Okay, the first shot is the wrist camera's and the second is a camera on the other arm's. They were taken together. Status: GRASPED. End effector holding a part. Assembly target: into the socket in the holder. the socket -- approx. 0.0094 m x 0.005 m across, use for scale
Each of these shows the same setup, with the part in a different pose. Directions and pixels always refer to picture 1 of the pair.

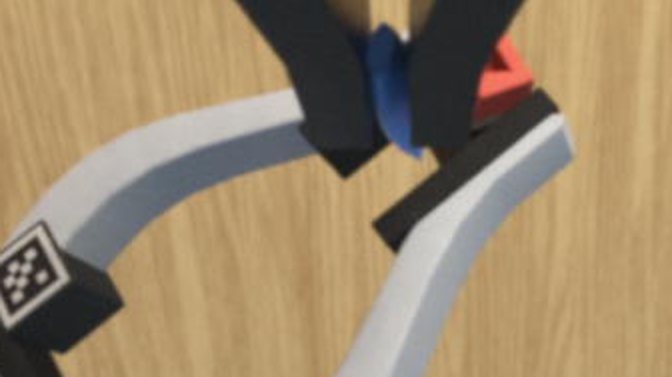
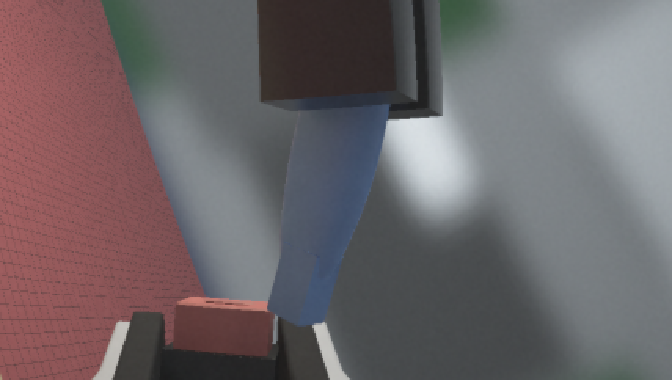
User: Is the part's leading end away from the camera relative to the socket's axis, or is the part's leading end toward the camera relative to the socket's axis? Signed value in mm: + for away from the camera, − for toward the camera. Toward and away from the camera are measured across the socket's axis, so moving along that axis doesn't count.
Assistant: -21.5
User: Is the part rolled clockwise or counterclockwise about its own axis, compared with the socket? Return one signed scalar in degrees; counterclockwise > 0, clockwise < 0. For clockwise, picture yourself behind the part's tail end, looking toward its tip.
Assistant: -33.5
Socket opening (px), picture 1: [489, 55]
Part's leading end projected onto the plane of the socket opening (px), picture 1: [413, 141]

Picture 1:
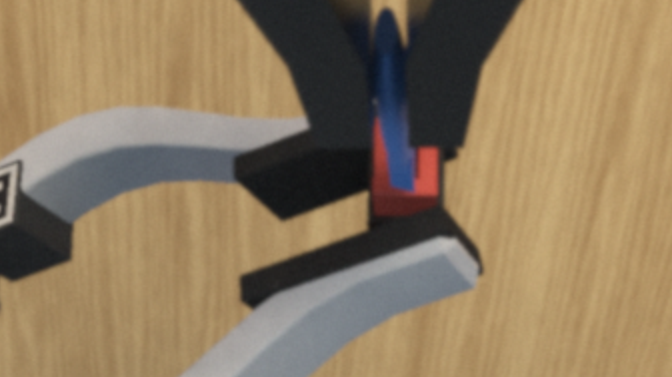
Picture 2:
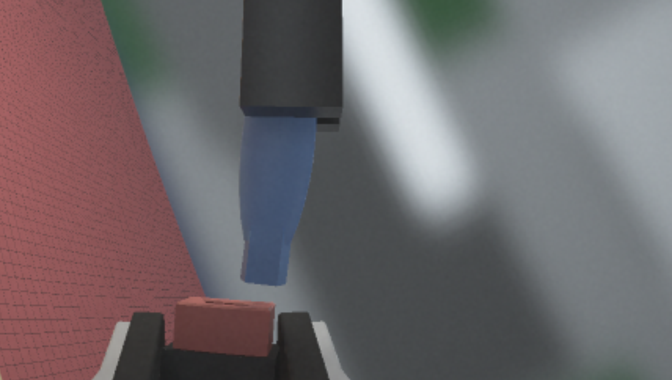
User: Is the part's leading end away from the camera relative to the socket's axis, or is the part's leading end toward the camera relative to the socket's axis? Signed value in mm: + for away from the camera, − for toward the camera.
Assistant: -5.7
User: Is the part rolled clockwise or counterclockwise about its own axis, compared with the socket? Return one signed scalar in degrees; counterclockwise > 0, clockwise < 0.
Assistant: 0.0
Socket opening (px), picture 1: [405, 155]
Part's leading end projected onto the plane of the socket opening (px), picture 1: [403, 183]

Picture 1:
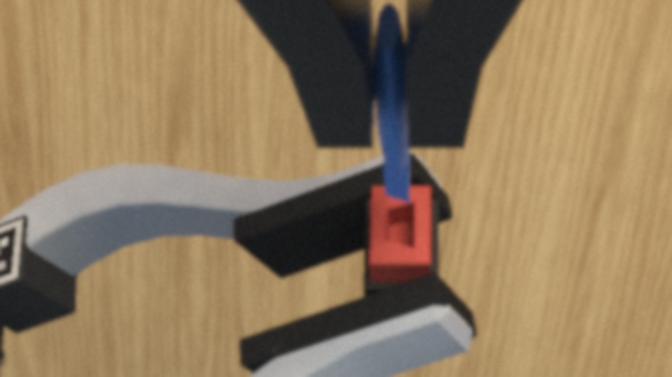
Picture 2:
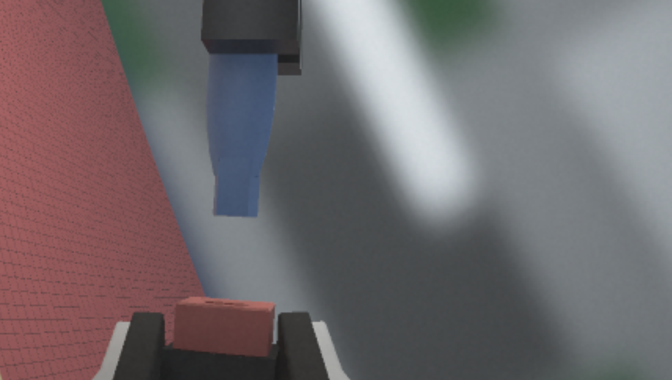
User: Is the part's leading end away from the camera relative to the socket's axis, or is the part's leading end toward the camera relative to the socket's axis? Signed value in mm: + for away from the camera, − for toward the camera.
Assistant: 0.0
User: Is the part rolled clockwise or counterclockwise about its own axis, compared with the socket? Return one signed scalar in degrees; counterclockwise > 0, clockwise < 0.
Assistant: 0.0
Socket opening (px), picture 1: [400, 223]
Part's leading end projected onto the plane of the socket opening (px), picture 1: [400, 223]

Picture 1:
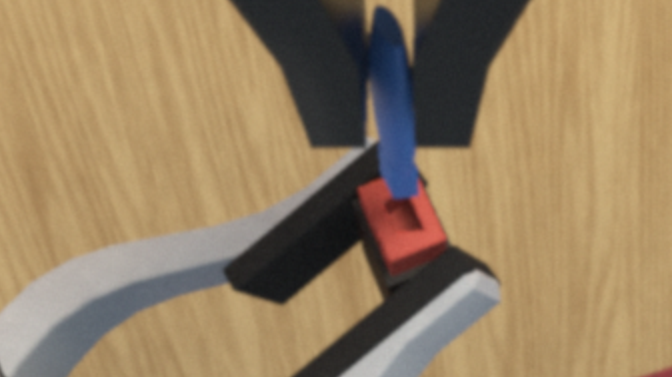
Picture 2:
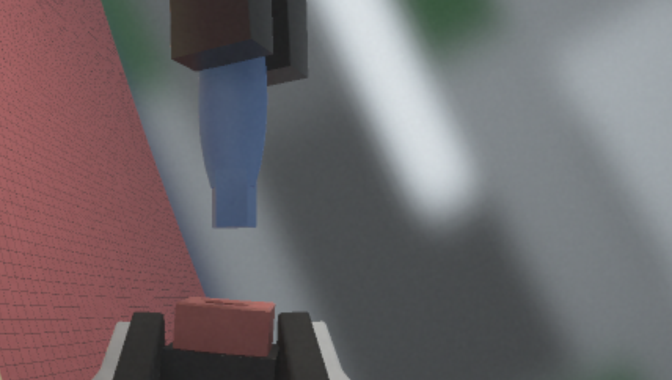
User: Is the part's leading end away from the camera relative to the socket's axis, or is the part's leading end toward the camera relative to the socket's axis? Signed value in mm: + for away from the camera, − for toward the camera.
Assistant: -0.1
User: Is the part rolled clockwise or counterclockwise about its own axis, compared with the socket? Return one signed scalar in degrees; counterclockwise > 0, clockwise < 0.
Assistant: +1.6
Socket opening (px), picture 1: [401, 212]
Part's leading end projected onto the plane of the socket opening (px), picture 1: [401, 212]
